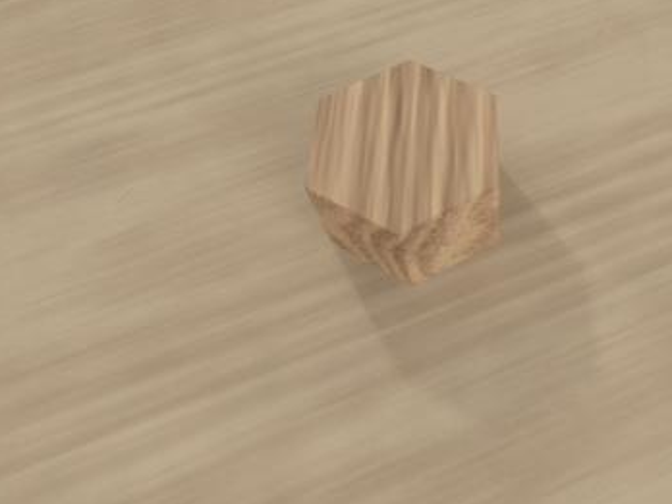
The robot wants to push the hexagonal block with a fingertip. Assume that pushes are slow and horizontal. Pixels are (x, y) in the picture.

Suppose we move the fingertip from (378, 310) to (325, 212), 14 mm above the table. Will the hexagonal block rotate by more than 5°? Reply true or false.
true
